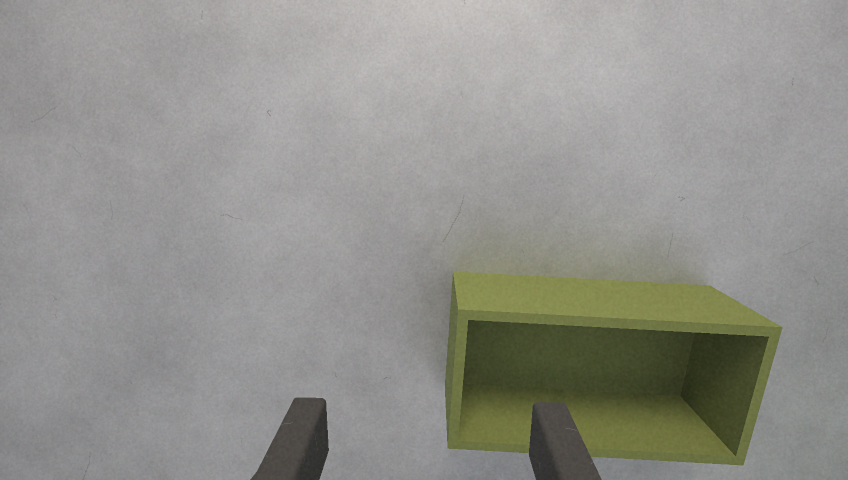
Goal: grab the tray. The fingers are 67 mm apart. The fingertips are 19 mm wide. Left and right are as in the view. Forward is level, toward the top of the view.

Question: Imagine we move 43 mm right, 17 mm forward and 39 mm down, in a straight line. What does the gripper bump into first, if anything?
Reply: The tray

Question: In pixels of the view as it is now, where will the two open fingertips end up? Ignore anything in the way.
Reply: (453, 328) and (619, 331)

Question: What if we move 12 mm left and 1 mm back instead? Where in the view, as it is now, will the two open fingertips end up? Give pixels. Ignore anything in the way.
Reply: (293, 426) and (495, 430)
